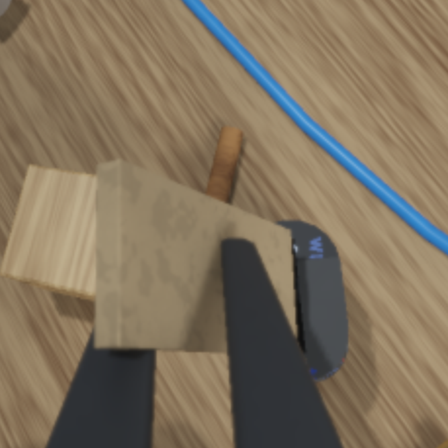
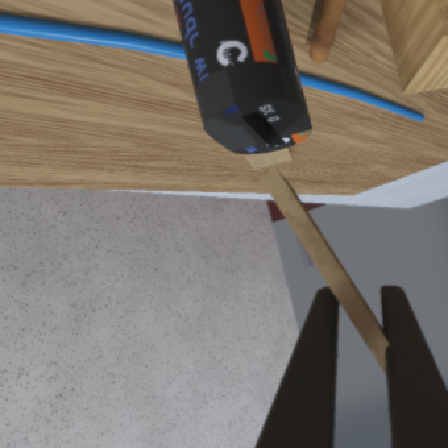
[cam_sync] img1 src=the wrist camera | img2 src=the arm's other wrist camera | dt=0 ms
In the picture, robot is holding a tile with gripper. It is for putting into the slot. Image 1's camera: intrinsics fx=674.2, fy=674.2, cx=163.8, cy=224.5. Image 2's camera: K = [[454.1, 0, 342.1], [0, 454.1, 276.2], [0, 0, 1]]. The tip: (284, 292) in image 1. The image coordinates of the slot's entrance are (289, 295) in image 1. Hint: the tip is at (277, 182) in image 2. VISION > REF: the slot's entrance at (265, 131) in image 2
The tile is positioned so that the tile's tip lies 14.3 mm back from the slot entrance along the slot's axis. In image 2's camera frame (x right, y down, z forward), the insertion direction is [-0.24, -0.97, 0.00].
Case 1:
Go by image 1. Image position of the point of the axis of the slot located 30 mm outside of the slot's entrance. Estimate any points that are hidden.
(277, 277)
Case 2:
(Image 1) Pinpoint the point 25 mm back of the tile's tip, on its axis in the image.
(231, 280)
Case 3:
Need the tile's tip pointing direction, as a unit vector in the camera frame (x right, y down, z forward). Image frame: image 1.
[0.55, 0.17, 0.81]
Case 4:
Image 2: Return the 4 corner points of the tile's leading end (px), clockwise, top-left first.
(258, 175), (274, 165), (293, 188), (280, 196)
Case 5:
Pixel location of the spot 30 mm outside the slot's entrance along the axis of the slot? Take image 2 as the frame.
(292, 241)
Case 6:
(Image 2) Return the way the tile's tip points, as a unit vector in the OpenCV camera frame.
[-0.54, -0.84, 0.03]
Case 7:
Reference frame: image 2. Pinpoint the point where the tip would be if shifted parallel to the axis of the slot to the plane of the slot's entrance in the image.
(264, 129)
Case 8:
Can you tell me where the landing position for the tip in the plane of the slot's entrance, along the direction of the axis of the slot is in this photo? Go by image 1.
(290, 299)
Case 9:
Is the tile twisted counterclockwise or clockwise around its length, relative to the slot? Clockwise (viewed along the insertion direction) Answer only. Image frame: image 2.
clockwise
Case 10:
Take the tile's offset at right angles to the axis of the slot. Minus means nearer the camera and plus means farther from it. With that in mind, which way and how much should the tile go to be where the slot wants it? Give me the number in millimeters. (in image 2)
+1.0 mm
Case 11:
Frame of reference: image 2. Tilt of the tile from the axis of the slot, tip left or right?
left
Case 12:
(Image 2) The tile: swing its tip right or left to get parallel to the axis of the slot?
right
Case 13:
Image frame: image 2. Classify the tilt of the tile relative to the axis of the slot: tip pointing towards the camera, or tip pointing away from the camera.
away
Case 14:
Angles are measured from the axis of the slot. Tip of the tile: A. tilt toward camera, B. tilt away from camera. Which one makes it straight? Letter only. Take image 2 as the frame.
A
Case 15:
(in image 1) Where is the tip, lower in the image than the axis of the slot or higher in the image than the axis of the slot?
lower
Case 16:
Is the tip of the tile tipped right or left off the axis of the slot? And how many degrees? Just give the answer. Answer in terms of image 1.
19 deg right
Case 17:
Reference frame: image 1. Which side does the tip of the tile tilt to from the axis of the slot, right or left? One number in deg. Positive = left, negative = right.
-19
